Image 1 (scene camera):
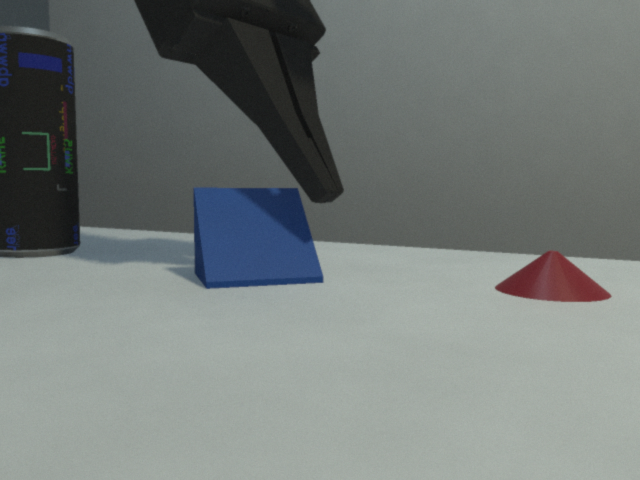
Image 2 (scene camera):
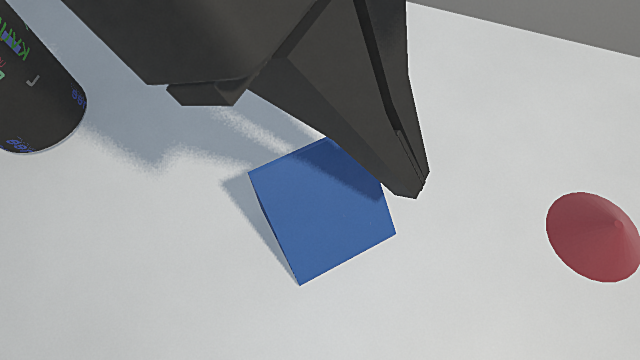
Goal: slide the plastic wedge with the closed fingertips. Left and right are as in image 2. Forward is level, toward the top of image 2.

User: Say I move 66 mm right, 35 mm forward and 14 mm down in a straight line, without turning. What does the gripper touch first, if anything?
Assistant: Nothing
